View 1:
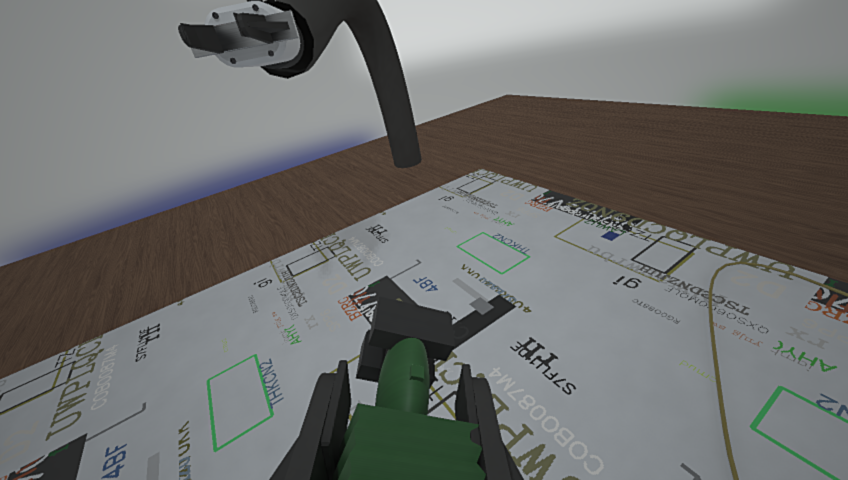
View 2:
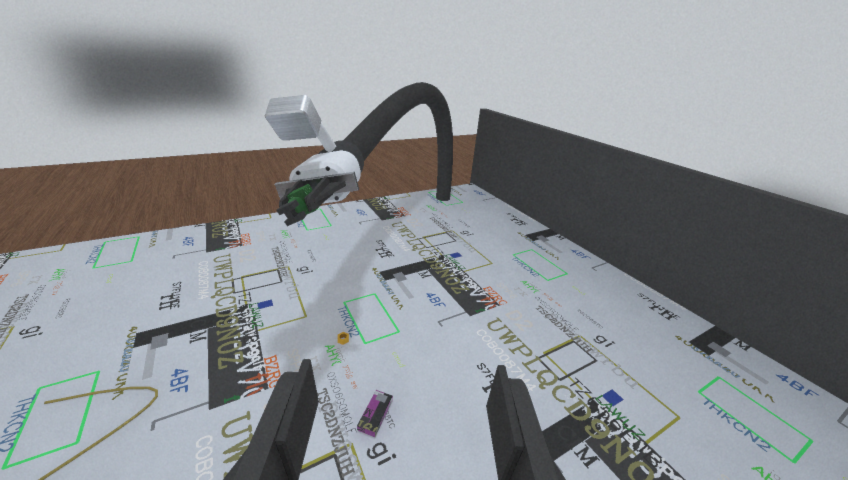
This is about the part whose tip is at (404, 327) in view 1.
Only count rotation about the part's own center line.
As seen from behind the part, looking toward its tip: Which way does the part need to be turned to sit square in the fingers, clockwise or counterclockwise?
counterclockwise
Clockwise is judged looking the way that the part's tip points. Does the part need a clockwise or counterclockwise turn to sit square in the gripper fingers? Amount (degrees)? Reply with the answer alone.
15 degrees counterclockwise
